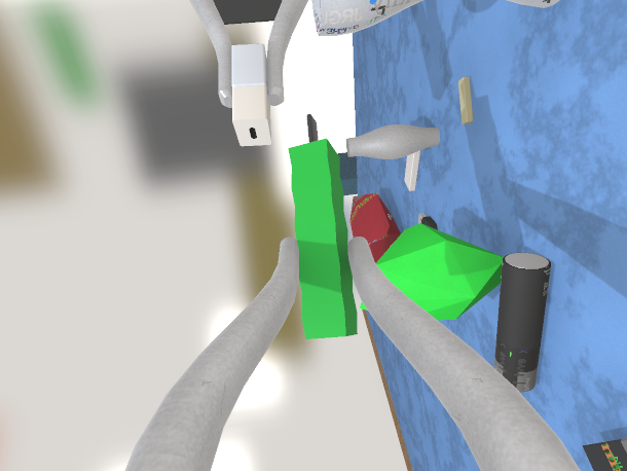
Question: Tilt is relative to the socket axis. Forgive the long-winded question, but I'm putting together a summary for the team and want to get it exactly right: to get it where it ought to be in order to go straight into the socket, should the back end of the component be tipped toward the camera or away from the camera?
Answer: Toward

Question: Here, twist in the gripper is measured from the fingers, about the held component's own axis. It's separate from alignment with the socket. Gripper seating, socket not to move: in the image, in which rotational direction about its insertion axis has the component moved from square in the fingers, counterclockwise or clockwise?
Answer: Counterclockwise

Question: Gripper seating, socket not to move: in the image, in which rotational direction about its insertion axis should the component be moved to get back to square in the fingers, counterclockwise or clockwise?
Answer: Clockwise

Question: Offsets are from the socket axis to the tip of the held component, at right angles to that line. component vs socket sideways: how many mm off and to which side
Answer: 25.1 mm, right

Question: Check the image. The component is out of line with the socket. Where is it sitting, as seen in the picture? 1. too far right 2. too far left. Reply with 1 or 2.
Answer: 1

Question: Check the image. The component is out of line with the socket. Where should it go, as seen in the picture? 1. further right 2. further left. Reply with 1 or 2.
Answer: 2

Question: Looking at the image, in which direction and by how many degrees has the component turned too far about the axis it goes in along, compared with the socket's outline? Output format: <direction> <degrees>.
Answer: counterclockwise 21

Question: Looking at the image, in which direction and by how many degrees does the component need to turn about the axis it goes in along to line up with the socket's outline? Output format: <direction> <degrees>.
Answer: clockwise 21

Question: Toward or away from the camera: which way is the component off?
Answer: Toward the camera

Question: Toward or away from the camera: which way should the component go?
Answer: Away from the camera
